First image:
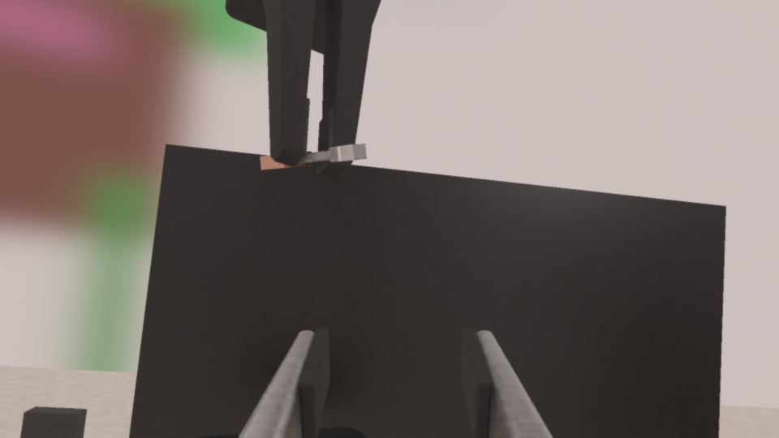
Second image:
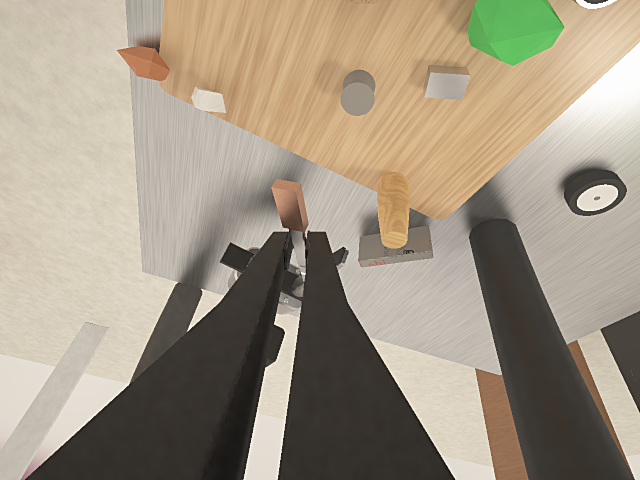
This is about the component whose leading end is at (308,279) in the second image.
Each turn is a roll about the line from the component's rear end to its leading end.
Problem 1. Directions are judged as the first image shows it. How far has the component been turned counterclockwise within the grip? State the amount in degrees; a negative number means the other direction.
+20
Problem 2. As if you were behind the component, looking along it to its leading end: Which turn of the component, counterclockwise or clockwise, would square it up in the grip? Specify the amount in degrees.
20° counterclockwise
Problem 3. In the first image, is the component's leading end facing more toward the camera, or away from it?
Toward
